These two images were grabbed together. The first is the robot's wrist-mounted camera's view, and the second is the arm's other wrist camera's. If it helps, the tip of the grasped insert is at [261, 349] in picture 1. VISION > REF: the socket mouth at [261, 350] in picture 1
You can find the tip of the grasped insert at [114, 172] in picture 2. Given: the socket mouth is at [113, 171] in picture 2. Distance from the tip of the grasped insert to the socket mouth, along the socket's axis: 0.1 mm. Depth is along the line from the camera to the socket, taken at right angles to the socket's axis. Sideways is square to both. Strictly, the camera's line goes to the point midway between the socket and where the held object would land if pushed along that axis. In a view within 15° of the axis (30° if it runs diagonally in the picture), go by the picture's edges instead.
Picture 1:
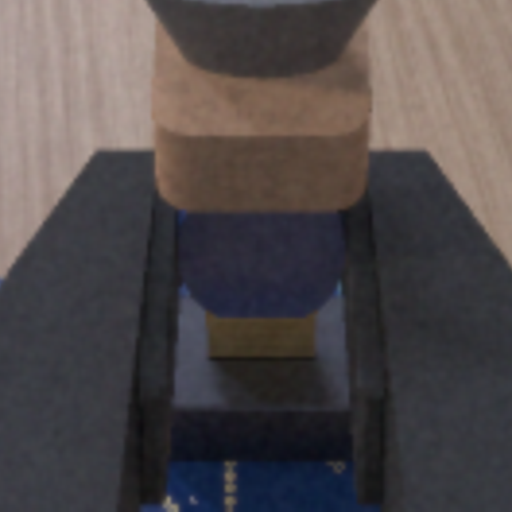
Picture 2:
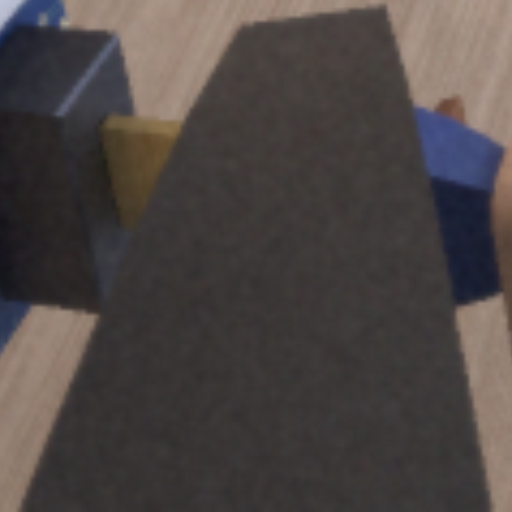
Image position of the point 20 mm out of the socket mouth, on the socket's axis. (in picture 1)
[261, 238]

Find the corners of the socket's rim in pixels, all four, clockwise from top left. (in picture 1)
[207, 340], [315, 340], [316, 359], [206, 359]

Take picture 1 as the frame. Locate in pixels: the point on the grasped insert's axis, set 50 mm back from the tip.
[261, 30]

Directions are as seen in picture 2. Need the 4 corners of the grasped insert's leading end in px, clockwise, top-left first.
[108, 116], [130, 213], [121, 227], [99, 129]

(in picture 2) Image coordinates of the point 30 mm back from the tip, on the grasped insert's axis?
[443, 212]

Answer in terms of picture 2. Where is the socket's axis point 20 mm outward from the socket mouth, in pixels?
[326, 198]

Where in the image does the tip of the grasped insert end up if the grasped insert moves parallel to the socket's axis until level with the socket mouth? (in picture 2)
[113, 171]

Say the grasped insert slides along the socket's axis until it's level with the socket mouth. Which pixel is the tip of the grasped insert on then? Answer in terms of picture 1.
[261, 350]

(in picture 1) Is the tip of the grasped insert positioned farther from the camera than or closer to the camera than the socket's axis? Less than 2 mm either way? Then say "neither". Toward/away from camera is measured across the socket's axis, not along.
neither
